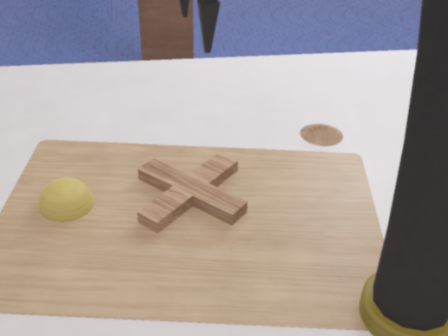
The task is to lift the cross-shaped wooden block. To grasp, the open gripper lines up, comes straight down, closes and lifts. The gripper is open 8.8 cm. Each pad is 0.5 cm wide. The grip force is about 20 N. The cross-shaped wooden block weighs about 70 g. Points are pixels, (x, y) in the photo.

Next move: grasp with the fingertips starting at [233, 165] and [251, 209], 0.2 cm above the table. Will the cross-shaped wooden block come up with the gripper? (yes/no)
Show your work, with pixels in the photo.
Way in: clear.
The fingers overlap it by 1.3 cm from their tips.
They only catch its edge, so the first finger pushes it aside.
Answer: no
